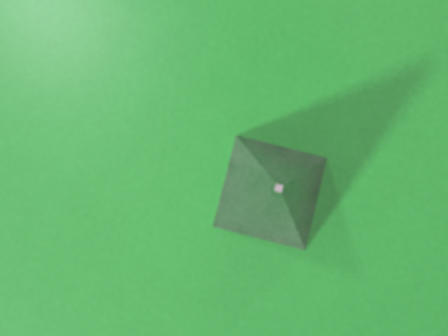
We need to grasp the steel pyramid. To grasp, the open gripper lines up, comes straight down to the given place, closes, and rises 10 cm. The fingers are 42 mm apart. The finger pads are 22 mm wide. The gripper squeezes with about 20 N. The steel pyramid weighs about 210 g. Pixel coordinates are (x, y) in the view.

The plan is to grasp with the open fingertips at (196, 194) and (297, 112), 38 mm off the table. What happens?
It slips out as the fingers close.
